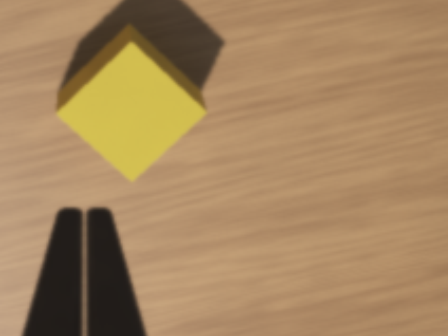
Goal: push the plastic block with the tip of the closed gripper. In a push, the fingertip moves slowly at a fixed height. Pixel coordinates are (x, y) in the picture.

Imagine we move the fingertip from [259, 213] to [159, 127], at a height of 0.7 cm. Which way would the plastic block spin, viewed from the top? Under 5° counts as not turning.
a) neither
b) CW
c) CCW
a
